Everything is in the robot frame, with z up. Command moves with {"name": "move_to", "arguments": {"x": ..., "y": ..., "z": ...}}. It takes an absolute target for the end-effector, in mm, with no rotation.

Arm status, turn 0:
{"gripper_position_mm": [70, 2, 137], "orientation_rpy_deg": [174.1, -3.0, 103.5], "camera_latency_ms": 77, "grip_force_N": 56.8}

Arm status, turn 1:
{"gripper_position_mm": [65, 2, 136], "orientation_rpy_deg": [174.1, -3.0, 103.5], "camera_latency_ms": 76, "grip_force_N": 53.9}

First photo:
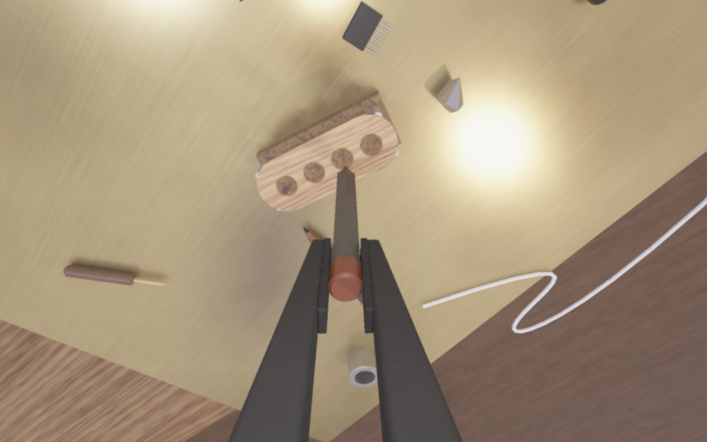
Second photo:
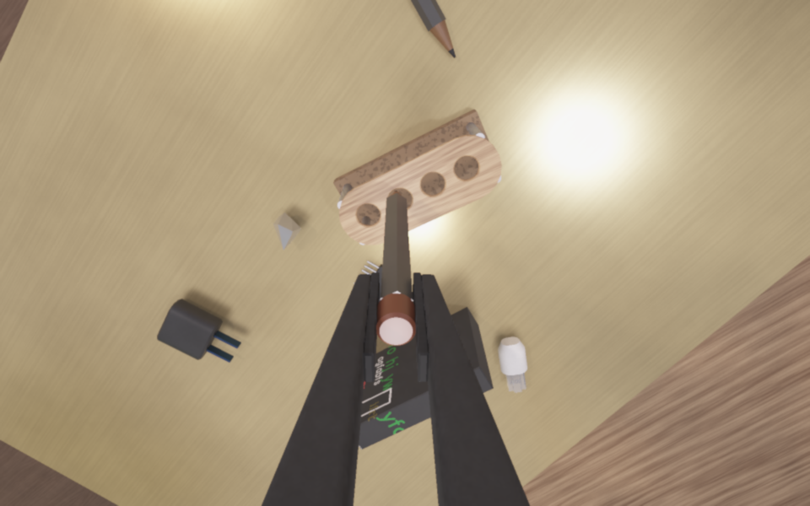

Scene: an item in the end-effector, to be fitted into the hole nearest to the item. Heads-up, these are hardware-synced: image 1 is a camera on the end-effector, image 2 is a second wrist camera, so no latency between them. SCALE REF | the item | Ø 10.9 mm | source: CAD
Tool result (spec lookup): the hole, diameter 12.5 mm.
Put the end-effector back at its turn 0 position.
{"name": "move_to", "arguments": {"x": 70, "y": 2, "z": 137}}
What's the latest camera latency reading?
76 ms
